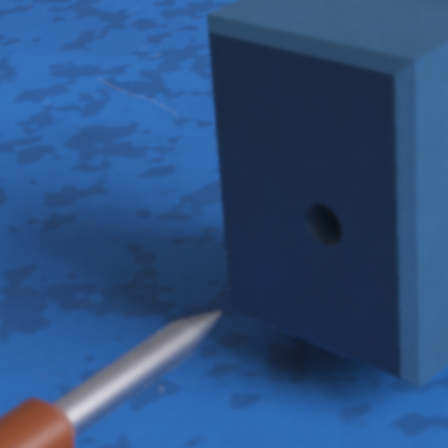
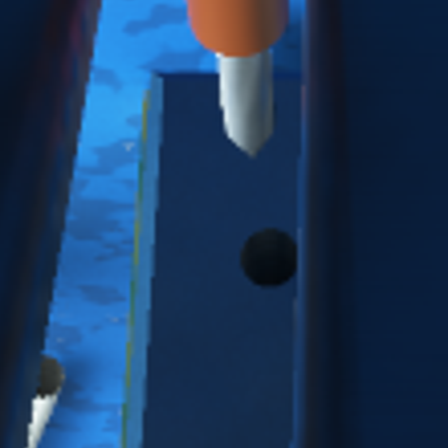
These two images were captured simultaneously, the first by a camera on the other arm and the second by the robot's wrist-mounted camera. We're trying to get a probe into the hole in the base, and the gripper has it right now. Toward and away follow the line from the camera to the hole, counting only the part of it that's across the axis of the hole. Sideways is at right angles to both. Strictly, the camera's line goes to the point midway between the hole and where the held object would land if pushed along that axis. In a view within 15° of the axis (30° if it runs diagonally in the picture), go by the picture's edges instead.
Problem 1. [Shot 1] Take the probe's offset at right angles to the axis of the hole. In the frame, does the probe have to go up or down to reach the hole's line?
It has to go up in the frame.
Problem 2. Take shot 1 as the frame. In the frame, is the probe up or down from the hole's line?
It's down from the line in the frame.
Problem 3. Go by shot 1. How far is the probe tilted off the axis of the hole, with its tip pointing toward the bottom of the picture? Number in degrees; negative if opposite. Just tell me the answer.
-2
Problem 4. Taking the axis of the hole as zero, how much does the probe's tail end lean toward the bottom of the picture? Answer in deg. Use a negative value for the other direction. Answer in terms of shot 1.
+2
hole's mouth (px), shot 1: (323, 225)
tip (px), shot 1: (219, 312)
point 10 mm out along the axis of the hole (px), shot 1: (275, 254)
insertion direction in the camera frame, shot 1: [0.72, -0.37, 0.59]
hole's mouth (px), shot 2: (270, 257)
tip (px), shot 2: (253, 153)
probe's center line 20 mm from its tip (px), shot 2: (244, 60)
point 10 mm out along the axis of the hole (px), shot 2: (268, 223)
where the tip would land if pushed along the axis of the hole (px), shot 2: (258, 235)
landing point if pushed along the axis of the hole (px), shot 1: (331, 243)
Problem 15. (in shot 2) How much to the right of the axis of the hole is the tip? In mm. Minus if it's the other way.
-1
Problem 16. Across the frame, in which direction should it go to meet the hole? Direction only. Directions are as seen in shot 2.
right
